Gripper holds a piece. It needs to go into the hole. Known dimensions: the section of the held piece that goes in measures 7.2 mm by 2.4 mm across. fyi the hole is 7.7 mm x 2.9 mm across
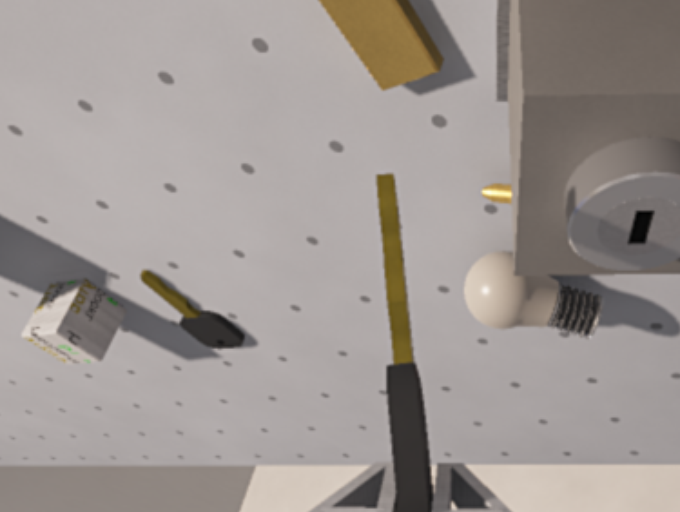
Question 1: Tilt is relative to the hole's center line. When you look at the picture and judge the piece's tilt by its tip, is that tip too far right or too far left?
The tip is too far left.
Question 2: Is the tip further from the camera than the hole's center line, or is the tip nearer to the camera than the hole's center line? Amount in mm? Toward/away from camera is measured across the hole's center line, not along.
nearer, 18 mm
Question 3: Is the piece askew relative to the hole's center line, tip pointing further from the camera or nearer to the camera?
nearer
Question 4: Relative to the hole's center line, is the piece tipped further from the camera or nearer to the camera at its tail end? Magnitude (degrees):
further, 18°
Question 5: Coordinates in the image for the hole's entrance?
(640, 227)
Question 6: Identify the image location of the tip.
(385, 177)
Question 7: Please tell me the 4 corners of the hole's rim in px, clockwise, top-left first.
(635, 210), (655, 210), (645, 243), (627, 243)
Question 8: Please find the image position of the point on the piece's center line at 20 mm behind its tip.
(399, 321)
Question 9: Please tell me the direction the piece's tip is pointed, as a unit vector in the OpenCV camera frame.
[-0.11, -0.98, 0.18]
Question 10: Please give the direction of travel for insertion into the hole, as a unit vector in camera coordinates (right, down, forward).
[0.00, -0.88, 0.47]
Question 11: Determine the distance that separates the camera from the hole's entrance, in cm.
11.9 cm
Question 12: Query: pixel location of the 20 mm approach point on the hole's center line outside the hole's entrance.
(656, 337)
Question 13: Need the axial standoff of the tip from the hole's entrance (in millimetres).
4 mm
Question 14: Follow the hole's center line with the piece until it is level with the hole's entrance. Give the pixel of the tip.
(387, 155)
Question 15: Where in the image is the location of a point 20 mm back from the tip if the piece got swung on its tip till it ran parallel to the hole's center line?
(376, 301)
